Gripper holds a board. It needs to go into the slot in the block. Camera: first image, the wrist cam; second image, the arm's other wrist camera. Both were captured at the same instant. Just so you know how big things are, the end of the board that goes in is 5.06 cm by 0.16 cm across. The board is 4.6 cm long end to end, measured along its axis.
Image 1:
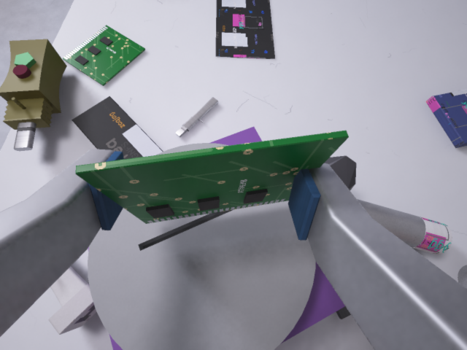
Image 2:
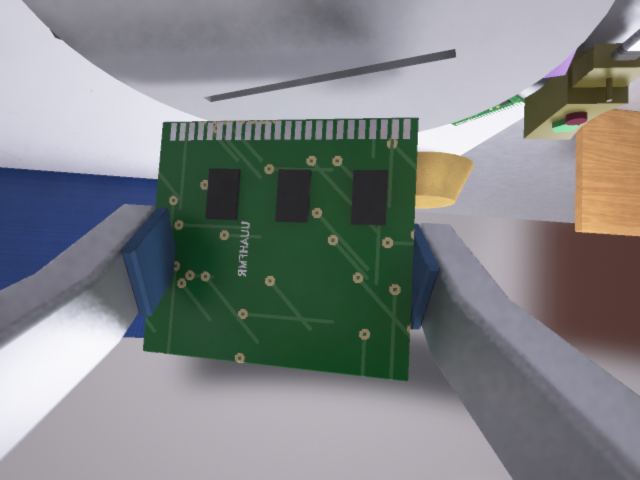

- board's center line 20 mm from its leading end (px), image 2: (276, 223)
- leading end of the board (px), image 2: (283, 120)
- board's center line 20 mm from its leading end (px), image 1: (219, 192)
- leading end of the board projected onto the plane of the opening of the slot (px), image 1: (218, 214)
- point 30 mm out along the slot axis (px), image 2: (301, 237)
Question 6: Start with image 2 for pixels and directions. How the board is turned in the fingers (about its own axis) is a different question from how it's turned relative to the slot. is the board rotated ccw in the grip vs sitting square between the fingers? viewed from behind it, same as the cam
yes
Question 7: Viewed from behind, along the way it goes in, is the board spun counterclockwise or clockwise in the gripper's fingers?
counterclockwise
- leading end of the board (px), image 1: (219, 209)
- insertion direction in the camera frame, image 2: [0.06, -1.00, 0.06]
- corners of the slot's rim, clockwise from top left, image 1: (138, 244), (264, 190), (266, 195), (140, 250)
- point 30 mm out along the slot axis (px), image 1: (200, 195)
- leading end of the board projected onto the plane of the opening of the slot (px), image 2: (285, 83)
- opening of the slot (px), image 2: (310, 80)
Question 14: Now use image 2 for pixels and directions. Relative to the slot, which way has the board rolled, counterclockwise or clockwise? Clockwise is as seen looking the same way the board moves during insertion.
clockwise
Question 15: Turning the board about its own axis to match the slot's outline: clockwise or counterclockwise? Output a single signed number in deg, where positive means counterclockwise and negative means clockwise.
14.5
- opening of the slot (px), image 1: (205, 218)
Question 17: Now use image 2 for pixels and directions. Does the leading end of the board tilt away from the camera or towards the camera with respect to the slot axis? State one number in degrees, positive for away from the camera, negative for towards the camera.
0.0
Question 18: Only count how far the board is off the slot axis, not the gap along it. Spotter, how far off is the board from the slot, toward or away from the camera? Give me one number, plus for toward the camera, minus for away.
-2 mm
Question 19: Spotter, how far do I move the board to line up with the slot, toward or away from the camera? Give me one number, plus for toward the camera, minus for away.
+2 mm
